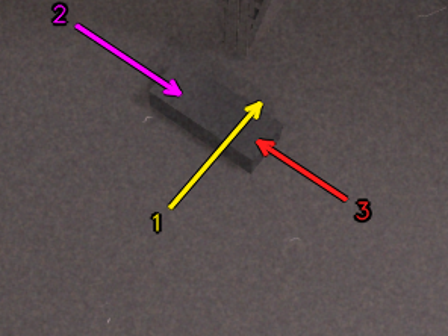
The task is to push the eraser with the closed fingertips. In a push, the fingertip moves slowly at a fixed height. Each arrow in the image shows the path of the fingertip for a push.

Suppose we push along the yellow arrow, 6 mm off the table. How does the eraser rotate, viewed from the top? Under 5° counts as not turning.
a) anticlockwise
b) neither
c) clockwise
a
